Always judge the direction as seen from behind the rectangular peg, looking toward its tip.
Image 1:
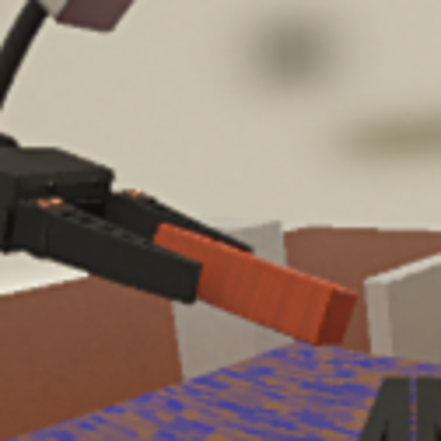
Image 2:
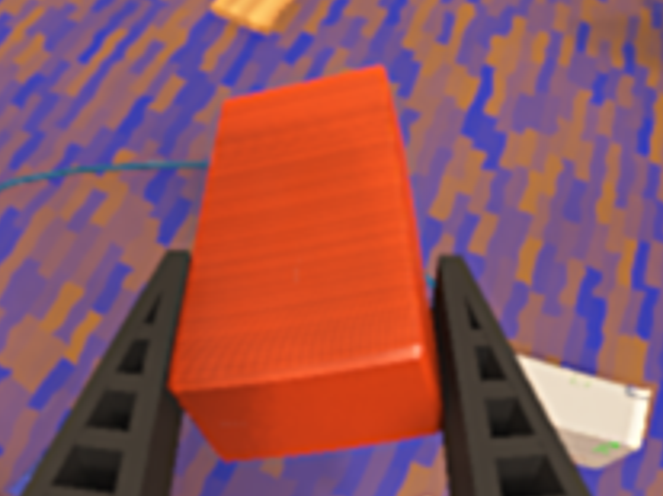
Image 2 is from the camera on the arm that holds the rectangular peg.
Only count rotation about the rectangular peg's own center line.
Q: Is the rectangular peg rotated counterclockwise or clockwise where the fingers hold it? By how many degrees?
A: Counterclockwise, 15.3°
